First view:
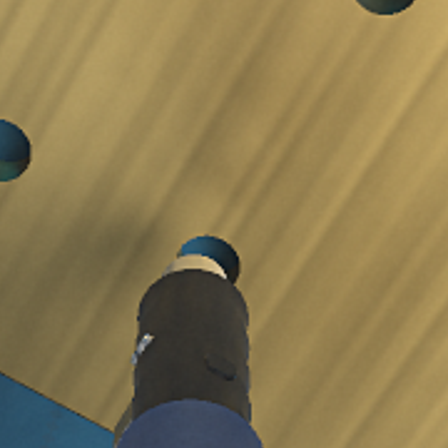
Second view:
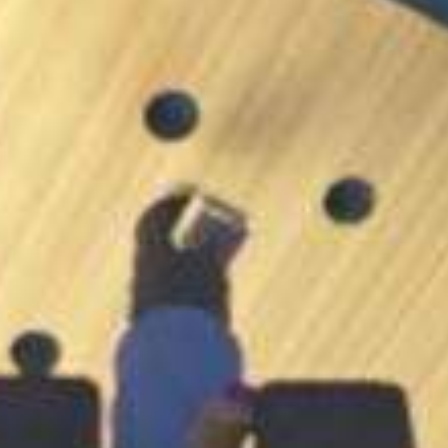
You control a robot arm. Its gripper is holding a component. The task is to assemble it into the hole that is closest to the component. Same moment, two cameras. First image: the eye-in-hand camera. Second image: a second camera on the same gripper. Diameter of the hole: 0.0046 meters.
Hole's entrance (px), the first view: [207, 265]
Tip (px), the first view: [193, 283]
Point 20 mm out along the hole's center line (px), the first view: [174, 405]
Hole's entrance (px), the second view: [171, 116]
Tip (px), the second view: [182, 206]
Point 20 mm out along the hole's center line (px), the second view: [196, 233]
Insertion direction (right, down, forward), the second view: [-0.10, -0.53, 0.84]
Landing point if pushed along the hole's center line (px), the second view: [171, 153]
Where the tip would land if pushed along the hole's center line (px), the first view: [208, 223]

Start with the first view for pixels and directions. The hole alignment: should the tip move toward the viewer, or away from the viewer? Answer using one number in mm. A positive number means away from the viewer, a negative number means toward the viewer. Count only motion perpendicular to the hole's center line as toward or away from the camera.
+3

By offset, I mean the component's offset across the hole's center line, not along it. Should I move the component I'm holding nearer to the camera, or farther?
I should move it farther.

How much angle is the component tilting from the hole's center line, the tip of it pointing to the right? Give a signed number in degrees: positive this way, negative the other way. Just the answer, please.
-6
